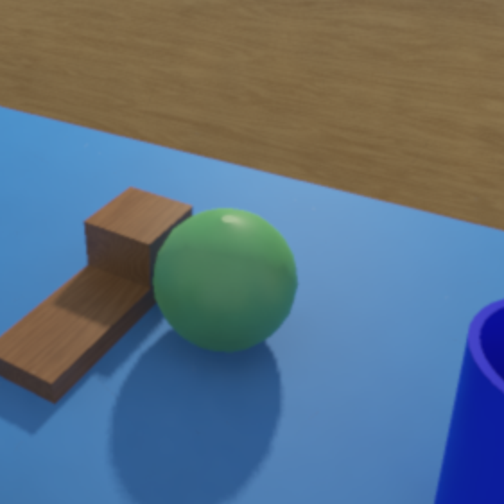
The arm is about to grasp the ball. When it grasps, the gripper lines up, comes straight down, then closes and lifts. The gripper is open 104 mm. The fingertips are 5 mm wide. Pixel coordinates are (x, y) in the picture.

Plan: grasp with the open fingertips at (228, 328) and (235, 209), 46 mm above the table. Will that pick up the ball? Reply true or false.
true
